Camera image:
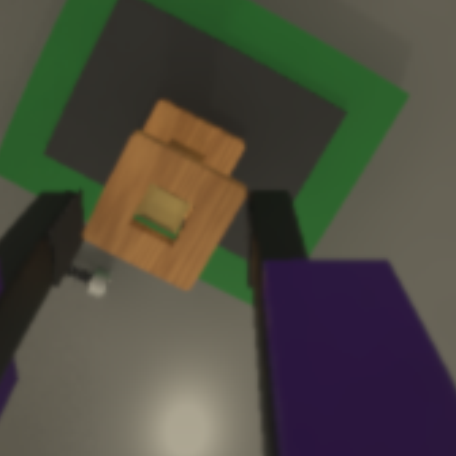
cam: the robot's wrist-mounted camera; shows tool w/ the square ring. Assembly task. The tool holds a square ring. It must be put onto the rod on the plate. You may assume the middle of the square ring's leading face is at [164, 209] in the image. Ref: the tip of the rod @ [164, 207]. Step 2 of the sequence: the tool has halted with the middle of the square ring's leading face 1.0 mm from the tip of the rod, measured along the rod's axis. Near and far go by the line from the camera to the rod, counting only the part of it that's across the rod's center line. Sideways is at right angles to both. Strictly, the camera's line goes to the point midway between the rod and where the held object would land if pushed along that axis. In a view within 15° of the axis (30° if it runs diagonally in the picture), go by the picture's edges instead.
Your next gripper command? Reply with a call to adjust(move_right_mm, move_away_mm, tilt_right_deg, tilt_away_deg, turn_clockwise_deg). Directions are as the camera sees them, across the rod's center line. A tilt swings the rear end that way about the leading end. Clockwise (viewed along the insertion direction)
adjust(0.0, 0.1, -1, 0, 0)

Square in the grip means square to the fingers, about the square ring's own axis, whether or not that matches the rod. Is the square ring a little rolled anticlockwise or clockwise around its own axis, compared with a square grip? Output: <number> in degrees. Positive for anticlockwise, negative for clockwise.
-29

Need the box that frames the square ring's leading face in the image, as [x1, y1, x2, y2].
[84, 127, 247, 284]

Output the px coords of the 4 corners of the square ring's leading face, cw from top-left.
[136, 127], [247, 186], [189, 284], [84, 231]

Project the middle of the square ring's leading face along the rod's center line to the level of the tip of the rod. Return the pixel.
[164, 207]

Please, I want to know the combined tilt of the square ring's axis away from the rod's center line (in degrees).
1°
